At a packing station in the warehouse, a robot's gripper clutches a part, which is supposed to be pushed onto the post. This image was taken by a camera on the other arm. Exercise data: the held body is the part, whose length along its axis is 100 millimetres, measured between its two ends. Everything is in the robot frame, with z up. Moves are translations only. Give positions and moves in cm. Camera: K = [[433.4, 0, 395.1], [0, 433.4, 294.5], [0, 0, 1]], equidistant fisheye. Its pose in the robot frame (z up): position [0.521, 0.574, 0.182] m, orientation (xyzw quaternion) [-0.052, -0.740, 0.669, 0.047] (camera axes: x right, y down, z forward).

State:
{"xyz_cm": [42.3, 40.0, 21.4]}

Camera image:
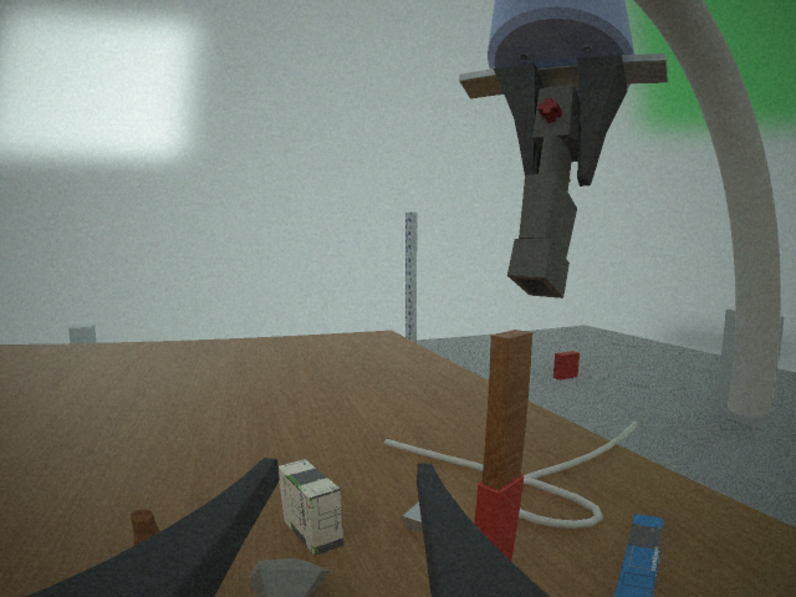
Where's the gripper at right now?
[42.3, 40.0, 21.4]
